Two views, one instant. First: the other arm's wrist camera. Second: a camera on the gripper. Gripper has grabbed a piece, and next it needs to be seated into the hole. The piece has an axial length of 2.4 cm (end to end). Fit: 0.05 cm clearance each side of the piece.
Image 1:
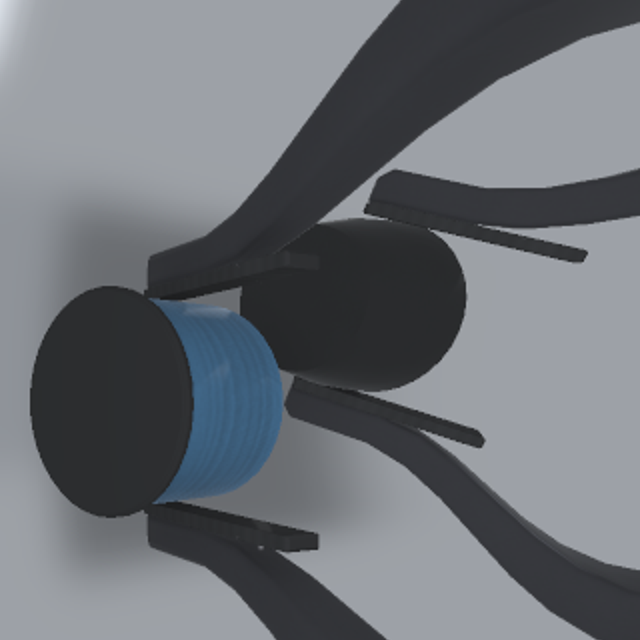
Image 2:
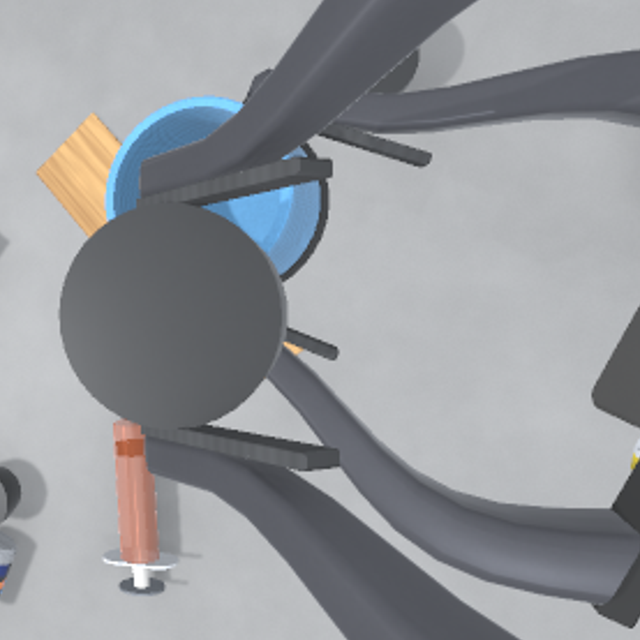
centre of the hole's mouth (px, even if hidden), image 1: (197, 401)
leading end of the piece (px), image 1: (298, 298)
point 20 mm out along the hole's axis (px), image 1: (258, 400)
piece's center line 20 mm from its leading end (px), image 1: (360, 306)
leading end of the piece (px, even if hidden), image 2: (202, 312)
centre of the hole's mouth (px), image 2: (192, 193)
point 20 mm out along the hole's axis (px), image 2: (154, 179)
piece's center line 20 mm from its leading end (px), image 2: (170, 315)
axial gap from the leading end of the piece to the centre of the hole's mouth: 11.4 mm
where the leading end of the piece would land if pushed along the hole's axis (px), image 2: (221, 312)
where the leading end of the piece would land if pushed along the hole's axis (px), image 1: (262, 293)

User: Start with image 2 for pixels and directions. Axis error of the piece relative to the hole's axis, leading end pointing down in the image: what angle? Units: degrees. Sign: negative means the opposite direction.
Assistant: 0

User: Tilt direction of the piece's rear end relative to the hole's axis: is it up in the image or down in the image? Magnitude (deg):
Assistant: 0°

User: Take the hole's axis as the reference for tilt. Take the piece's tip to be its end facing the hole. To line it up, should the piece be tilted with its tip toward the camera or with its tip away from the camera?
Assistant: Tilt it 4° with its tip toward the camera.

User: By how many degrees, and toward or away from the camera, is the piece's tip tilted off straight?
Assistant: 4 degrees, away from the camera.

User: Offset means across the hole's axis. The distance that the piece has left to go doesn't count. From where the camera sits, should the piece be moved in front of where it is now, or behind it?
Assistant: behind

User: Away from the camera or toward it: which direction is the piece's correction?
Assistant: Away from the camera.
